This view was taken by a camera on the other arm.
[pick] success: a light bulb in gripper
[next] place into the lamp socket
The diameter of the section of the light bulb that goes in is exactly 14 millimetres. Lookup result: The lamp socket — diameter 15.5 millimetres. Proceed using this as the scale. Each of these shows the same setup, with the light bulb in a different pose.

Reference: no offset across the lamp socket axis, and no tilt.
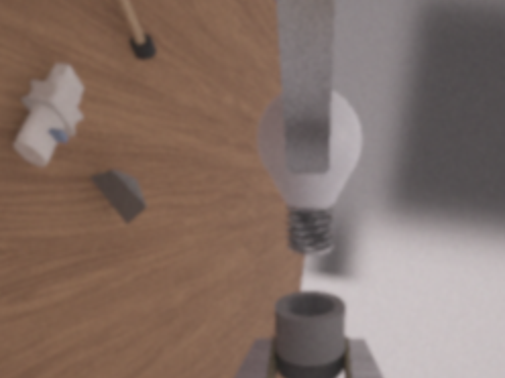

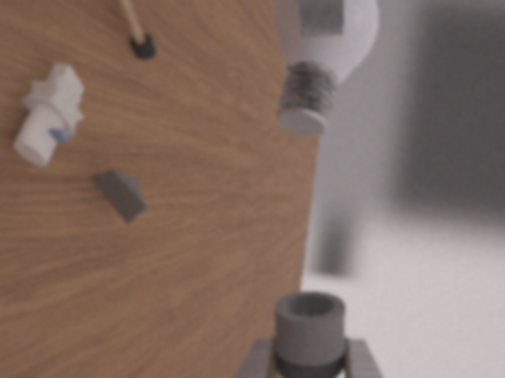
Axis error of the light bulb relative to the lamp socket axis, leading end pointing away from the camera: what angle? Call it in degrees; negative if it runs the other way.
-32
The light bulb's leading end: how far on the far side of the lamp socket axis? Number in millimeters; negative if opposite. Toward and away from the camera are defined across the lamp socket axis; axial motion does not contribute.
-4
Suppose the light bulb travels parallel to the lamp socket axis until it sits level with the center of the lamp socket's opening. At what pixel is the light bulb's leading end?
x=303, y=311

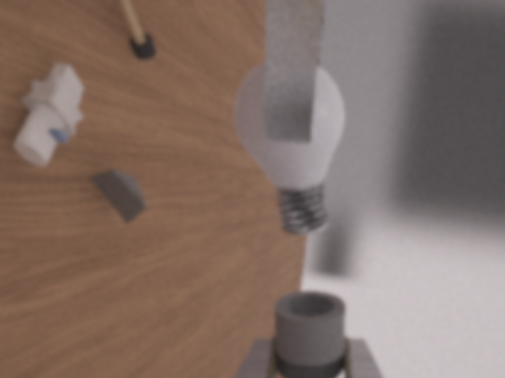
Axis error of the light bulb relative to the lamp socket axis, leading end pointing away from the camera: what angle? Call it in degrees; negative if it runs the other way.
+6
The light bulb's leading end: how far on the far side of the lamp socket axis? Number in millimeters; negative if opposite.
-1
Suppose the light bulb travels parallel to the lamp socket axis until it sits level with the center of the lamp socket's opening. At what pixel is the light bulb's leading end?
x=306, y=306

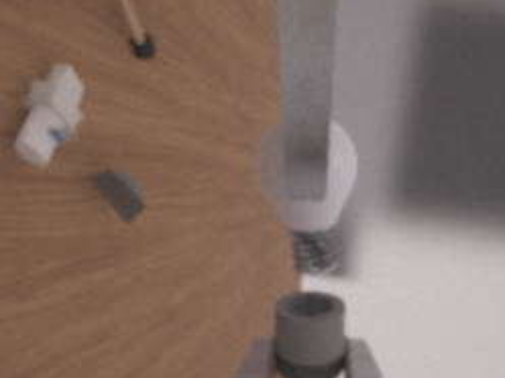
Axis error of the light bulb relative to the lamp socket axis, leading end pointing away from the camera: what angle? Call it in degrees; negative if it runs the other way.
+1
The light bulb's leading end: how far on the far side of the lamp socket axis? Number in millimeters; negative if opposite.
+2
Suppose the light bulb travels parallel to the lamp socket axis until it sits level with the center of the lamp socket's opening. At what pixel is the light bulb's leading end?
x=315, y=301

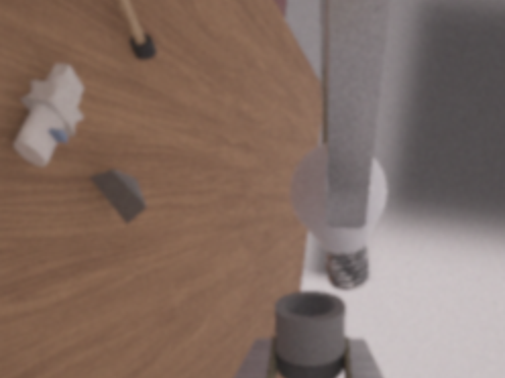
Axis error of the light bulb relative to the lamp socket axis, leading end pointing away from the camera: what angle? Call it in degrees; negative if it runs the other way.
+10
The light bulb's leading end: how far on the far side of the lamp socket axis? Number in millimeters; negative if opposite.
+10
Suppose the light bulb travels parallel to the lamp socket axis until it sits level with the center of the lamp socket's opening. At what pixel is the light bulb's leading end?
x=348, y=292

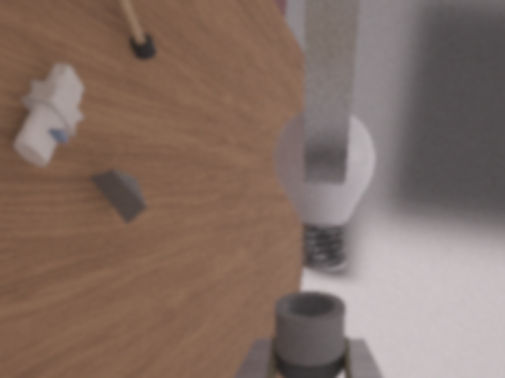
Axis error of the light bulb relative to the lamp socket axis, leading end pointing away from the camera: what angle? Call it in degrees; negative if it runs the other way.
-4
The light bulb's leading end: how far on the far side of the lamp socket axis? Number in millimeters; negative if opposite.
0
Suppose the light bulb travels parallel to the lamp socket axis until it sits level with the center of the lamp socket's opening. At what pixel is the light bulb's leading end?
x=323, y=305

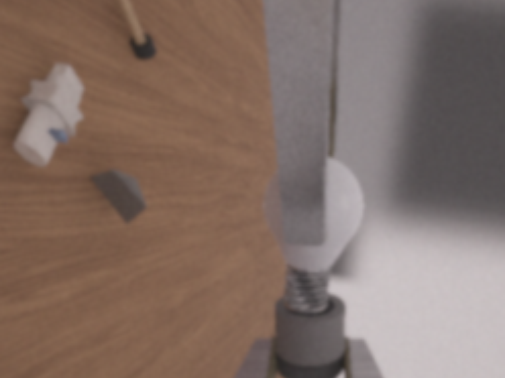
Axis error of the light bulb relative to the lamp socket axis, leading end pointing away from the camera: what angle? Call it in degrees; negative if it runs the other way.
-1
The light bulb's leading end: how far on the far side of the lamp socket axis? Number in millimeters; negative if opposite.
-1
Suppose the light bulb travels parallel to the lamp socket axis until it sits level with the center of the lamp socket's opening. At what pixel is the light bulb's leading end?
x=305, y=306

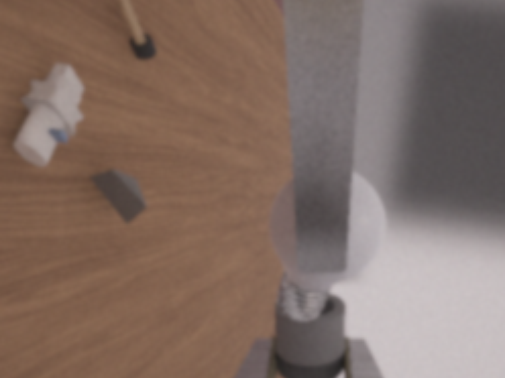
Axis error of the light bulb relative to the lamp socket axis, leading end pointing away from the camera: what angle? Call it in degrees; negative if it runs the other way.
+26
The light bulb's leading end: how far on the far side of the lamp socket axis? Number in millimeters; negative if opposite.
-9
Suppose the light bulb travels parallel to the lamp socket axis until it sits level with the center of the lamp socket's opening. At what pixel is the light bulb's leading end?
x=299, y=319
